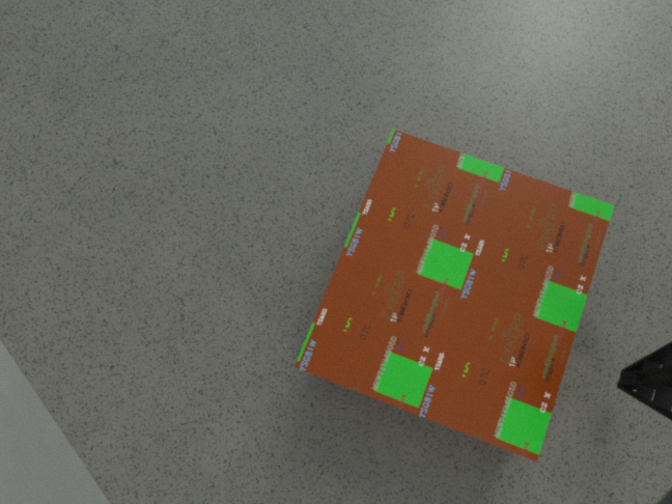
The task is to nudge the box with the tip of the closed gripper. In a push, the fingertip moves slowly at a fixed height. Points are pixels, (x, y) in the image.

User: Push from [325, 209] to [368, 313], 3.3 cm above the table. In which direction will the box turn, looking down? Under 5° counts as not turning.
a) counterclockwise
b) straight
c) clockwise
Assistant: a
